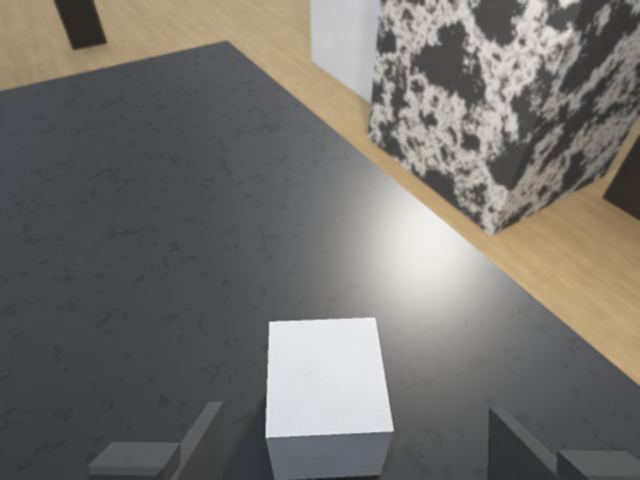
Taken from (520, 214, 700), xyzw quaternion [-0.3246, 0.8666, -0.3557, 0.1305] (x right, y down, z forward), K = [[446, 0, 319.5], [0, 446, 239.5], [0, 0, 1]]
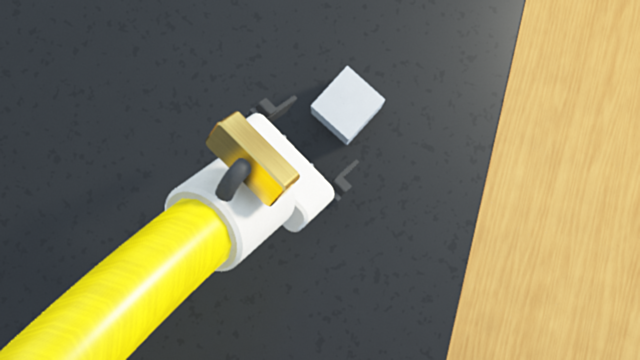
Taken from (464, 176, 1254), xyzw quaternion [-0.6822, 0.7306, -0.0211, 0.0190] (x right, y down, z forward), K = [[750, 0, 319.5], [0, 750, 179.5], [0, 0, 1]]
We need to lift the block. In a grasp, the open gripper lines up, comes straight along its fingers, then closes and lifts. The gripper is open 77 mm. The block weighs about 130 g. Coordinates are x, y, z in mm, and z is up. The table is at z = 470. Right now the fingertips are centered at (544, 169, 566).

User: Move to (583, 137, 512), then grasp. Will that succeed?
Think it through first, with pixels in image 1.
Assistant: Open fingertips: (239, 372) and (408, 375)
Their height above the table: 42 mm
Way in: clear.
The fingers overlap it by 26 mm from their tips.
Width at the pads: 50 mm
Once gripped, the pads press on it head-on.
Weight: about 130 g
Center of mass: (325, 398)
The pads can hold that.
Answer: Yes

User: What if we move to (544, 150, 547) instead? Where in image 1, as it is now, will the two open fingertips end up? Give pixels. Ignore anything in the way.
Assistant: (273, 417) and (496, 421)

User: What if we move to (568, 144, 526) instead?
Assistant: (248, 388) and (435, 391)

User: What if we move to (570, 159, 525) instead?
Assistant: (217, 413) and (411, 416)

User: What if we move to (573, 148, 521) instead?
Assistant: (233, 396) and (417, 399)

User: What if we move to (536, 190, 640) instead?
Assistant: (68, 390) and (618, 400)

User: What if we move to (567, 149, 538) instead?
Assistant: (236, 387) and (436, 390)

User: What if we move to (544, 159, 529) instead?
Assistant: (261, 454) and (472, 458)
